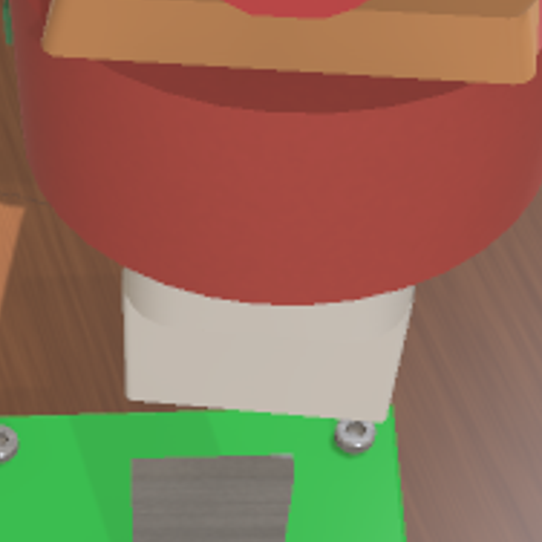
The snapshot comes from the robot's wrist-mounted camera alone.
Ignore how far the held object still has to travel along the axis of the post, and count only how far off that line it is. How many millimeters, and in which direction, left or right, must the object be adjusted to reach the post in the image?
4.1 mm, left
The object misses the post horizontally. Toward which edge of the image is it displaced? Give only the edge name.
right
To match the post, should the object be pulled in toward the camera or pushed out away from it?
Pulled in
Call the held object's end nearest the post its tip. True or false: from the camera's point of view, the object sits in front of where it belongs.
False
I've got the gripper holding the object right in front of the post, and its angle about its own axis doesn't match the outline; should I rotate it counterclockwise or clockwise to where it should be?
Rotate it 9° counterclockwise.
